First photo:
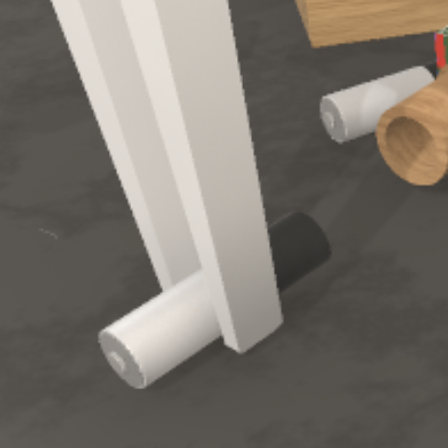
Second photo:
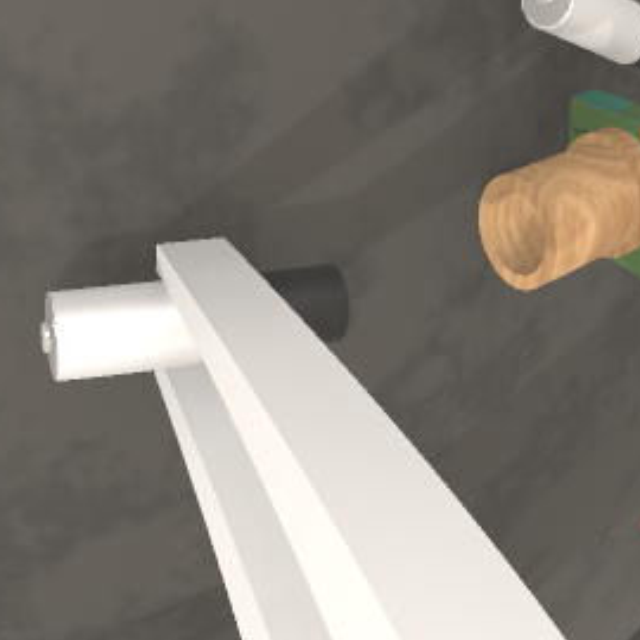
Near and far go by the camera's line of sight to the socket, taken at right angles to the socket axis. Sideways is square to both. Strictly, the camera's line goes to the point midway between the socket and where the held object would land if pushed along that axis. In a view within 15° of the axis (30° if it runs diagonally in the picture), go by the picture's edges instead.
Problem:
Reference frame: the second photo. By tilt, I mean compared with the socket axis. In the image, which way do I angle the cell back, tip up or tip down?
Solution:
Tip up
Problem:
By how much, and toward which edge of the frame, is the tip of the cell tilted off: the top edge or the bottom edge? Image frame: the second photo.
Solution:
10° toward the bottom edge
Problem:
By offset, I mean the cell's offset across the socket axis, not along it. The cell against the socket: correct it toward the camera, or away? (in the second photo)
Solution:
toward the camera
